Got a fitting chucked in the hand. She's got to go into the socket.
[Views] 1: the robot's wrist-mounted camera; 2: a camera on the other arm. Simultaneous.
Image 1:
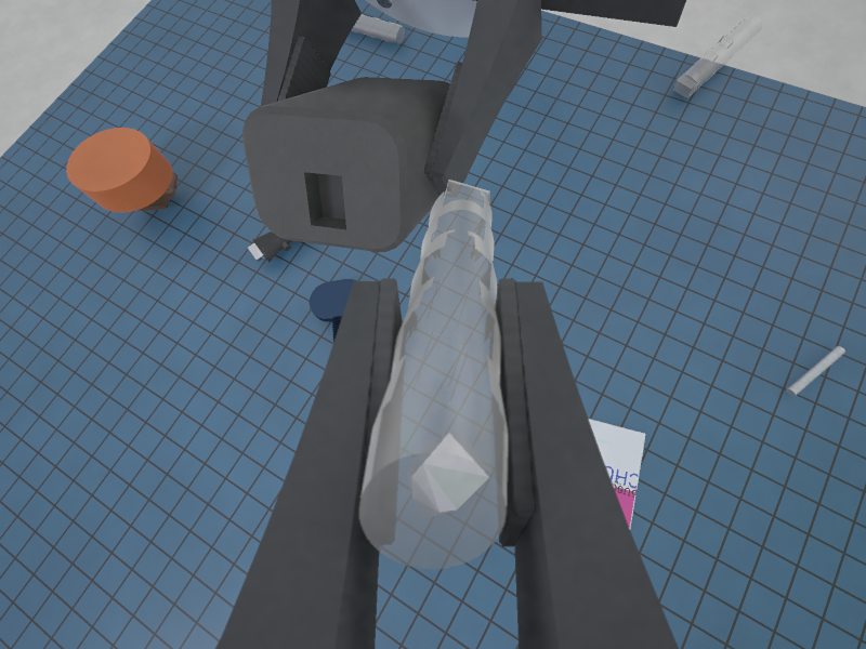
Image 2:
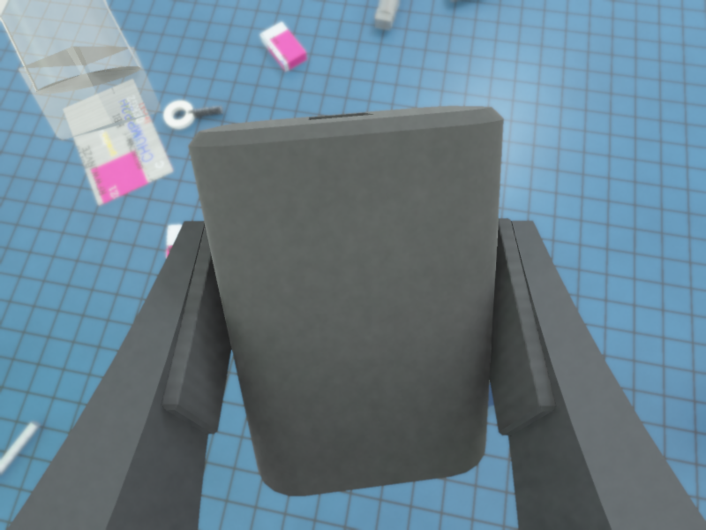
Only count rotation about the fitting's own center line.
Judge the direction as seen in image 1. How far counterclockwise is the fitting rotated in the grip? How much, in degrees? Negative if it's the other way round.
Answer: -15.5

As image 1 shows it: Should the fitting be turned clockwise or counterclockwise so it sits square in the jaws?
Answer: Counterclockwise

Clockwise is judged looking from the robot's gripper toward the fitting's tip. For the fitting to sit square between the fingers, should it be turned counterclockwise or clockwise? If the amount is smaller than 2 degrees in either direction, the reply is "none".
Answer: Counterclockwise
